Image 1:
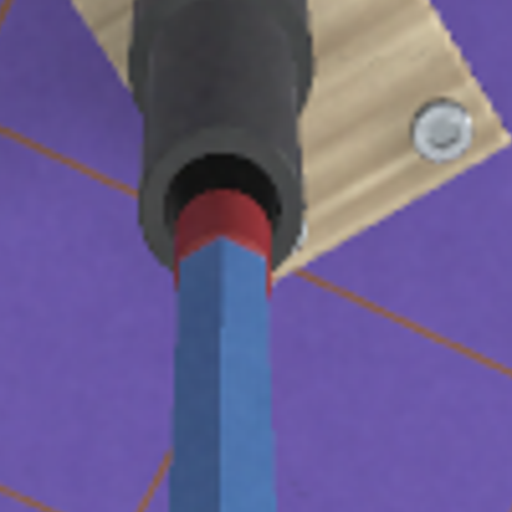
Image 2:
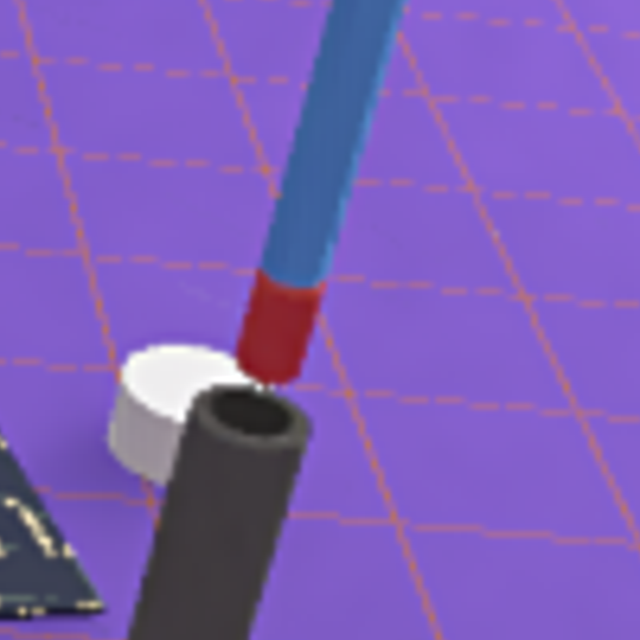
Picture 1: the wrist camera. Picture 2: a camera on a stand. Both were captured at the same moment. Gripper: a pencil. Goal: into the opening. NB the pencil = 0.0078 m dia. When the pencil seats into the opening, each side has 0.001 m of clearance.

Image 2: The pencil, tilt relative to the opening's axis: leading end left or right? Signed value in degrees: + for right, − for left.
0
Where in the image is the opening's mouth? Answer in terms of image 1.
[221, 209]
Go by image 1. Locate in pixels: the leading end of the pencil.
[223, 232]
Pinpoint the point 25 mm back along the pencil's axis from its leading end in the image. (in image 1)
[223, 336]
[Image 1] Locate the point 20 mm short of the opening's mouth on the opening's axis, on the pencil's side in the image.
[222, 288]
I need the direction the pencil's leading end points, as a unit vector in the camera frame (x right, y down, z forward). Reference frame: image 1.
[0.00, -0.43, 0.90]
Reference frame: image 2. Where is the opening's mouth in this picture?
[251, 413]
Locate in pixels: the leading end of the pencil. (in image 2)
[264, 373]
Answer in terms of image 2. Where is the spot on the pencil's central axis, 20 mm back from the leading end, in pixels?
[309, 214]
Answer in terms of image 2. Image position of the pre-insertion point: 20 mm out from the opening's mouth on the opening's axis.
[295, 258]
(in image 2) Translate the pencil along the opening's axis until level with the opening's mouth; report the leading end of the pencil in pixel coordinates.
[252, 414]
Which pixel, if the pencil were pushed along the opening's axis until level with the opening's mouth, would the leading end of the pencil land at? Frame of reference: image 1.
[222, 211]
